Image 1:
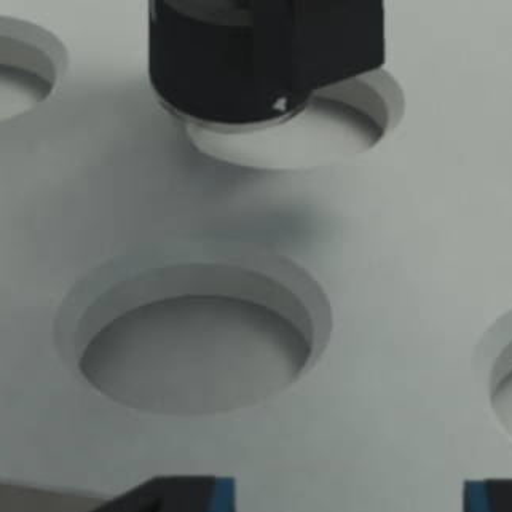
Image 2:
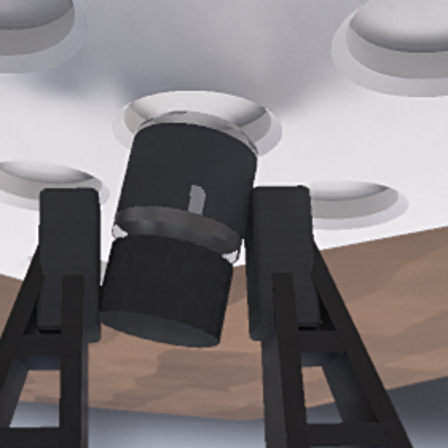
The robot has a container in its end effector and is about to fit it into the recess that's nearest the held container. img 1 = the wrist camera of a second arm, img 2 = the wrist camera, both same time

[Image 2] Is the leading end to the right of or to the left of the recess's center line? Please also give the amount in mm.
0.4 mm right
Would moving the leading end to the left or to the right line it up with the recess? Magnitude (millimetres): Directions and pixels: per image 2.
0.4 mm left
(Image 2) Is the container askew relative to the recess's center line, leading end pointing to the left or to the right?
Right
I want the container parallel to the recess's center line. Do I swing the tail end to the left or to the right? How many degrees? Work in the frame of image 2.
8° right
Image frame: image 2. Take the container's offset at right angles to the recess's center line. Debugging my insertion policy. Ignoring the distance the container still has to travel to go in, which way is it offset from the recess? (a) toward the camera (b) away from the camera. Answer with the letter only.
a
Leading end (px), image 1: (232, 90)
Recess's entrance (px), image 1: (286, 103)
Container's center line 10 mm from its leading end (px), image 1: (235, 24)
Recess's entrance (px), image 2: (196, 132)
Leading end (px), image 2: (198, 136)
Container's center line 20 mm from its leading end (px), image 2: (174, 248)
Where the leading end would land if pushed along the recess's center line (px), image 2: (199, 112)
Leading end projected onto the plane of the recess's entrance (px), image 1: (233, 120)
